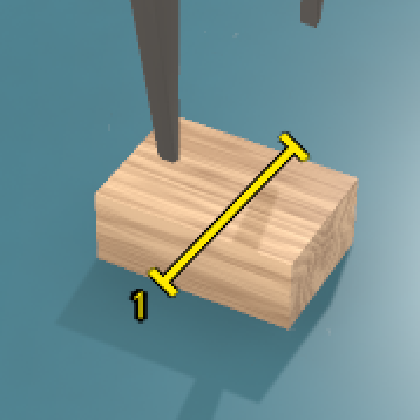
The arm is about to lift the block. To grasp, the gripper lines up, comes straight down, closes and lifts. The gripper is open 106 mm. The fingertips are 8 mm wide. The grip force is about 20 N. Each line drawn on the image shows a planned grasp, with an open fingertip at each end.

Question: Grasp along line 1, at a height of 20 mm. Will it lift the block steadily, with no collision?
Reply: Yes.
